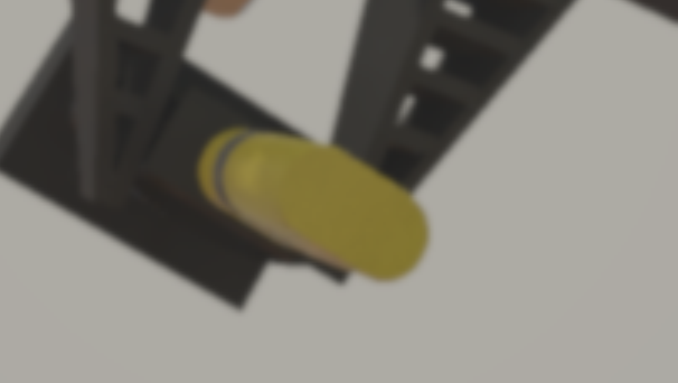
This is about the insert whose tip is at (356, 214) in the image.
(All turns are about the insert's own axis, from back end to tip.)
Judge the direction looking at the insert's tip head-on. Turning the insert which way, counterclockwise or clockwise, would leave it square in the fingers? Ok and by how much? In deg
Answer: Counterclockwise, 12°

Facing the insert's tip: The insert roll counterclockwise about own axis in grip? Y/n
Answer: No

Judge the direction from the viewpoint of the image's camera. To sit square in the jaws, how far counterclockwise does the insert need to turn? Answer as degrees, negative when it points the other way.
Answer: 12

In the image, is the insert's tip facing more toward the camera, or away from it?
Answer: Toward
